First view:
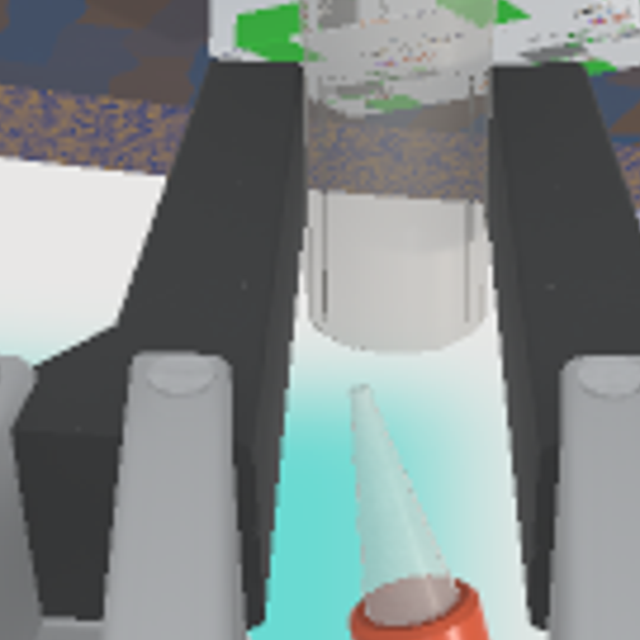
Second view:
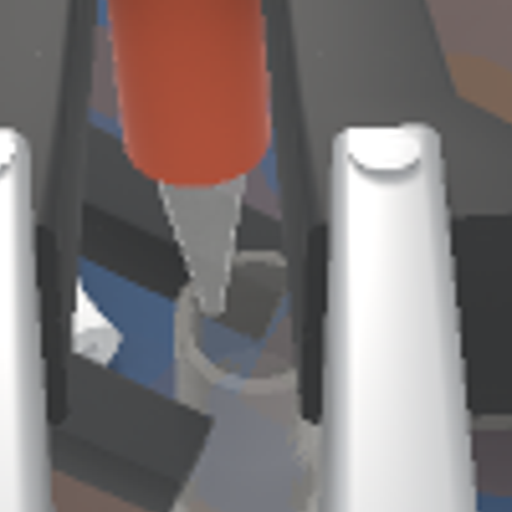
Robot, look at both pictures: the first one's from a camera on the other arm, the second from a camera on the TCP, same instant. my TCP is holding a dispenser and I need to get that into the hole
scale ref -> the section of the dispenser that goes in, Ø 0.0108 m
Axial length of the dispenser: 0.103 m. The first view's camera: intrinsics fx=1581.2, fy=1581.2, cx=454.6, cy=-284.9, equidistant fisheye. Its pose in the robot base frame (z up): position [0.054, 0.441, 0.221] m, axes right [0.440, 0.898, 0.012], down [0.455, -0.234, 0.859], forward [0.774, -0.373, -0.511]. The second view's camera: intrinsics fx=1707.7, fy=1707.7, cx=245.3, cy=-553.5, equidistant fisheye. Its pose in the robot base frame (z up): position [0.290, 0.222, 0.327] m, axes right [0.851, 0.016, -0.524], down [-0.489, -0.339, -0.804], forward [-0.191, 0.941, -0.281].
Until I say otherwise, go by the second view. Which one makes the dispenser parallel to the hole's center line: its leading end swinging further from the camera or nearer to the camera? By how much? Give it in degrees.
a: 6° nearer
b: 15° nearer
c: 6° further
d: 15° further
d
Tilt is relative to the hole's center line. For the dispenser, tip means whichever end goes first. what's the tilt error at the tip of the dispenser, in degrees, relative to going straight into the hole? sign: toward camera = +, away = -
+15°
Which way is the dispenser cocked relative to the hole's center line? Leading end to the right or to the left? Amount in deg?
right, 4°
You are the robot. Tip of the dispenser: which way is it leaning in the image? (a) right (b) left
a
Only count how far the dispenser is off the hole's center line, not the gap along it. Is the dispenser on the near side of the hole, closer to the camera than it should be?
Yes
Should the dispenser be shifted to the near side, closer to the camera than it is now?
No
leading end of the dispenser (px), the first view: [359, 388]
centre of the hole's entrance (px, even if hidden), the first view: [396, 313]
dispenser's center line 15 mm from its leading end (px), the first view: [388, 508]
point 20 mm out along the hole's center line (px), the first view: [396, 463]
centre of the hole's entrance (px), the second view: [257, 319]
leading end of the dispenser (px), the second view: [212, 308]
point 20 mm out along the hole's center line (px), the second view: [262, 245]
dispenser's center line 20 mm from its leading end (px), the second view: [202, 190]
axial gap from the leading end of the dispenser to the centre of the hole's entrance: 7.5 mm
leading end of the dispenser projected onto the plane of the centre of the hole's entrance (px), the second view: [212, 334]
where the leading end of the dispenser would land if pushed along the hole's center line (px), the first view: [358, 329]
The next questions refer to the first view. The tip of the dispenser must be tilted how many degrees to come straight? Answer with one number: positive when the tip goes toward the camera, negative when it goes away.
+10°
